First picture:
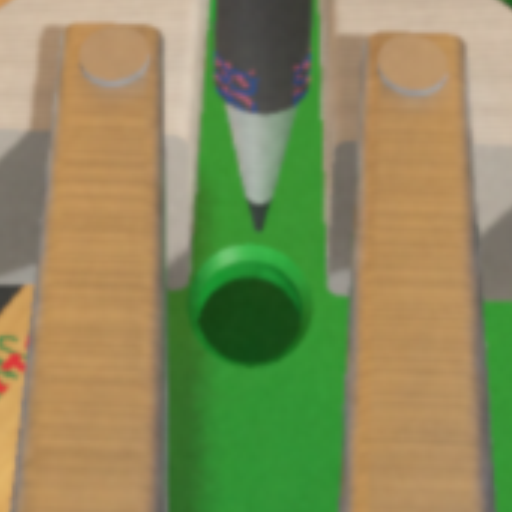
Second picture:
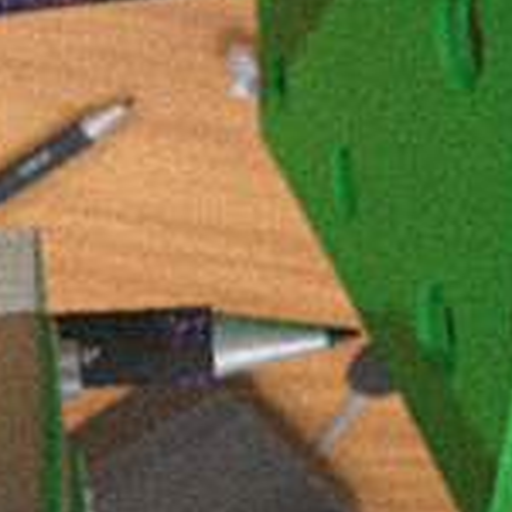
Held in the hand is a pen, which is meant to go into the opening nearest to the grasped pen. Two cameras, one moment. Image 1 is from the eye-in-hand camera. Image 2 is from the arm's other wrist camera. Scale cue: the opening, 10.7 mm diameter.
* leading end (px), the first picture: (258, 228)
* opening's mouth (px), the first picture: (249, 303)
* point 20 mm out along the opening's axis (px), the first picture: (252, 162)
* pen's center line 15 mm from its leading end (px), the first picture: (261, 101)
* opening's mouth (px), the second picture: (435, 331)
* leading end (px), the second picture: (361, 332)
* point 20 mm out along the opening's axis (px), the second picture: (273, 361)
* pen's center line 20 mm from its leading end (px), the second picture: (191, 344)
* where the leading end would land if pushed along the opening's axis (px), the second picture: (431, 319)
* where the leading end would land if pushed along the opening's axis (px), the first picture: (257, 289)
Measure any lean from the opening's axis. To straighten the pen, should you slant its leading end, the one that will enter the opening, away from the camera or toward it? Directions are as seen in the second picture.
away
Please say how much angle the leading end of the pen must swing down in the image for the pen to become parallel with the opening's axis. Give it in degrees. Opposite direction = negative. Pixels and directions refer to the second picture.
-5
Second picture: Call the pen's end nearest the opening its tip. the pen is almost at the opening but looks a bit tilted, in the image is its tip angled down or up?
its tip is angled down.
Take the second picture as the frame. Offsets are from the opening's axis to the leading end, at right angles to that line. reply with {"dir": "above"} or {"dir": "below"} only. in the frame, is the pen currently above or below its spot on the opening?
{"dir": "above"}
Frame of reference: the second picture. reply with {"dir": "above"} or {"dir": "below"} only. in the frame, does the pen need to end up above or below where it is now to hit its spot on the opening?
{"dir": "below"}
